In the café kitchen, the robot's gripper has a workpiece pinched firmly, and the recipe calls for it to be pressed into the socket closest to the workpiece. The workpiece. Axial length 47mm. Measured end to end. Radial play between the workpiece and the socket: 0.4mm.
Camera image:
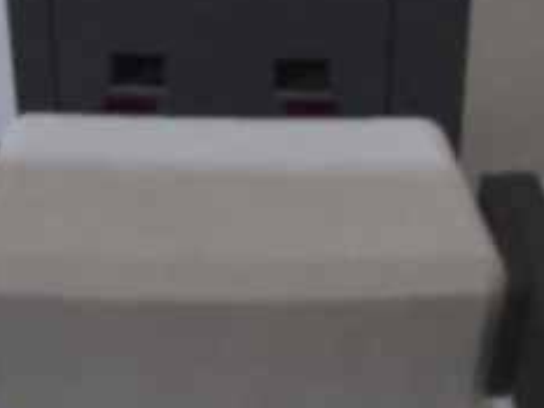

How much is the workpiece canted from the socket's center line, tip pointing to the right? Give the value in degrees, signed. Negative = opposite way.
-7
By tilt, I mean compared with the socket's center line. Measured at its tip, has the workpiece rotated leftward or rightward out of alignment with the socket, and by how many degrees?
Leftward, 7°
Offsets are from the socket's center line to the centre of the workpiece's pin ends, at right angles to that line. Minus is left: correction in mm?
-1.0 mm
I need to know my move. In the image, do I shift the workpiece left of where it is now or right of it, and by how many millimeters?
Left of it, 1.0 mm
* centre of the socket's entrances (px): (219, 75)
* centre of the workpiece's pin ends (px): (220, 111)
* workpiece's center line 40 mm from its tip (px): (230, 317)
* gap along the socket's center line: 10.4 mm
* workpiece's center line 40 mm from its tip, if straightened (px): (179, 313)
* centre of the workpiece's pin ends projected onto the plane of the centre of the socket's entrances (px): (227, 75)
